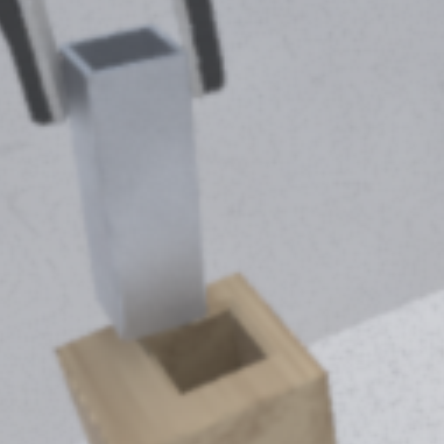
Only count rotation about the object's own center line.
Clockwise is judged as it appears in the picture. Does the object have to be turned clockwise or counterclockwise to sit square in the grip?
Clockwise
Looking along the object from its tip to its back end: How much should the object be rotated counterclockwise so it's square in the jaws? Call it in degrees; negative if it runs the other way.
+22.2
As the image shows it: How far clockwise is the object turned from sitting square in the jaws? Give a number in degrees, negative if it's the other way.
-22.2
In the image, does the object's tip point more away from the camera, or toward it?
Away
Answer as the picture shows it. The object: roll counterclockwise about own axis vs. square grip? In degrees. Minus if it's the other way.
+22.2
